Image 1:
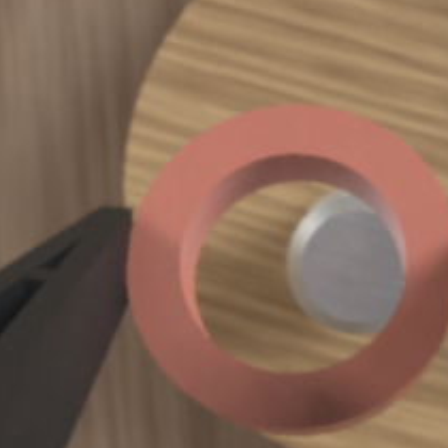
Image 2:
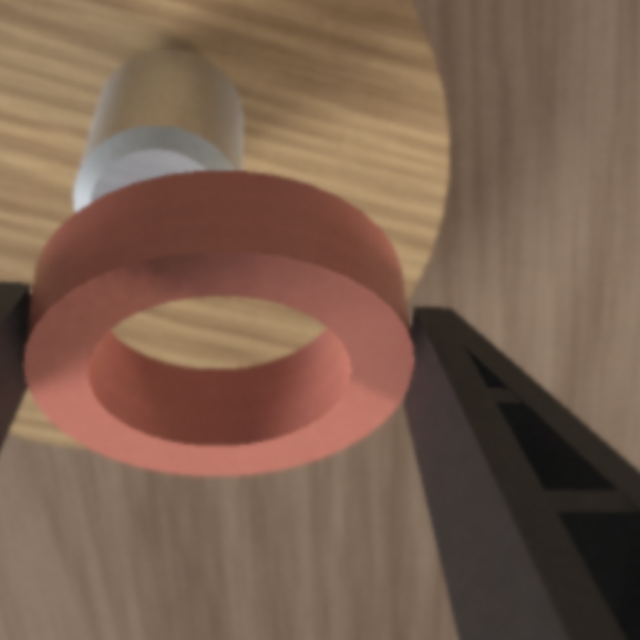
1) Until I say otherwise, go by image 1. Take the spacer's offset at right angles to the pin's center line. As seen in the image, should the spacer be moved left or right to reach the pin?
Right

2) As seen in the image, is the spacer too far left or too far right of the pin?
Too far left

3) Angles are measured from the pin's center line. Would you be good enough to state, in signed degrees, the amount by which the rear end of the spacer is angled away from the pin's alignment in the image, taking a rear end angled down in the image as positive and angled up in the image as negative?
-20°
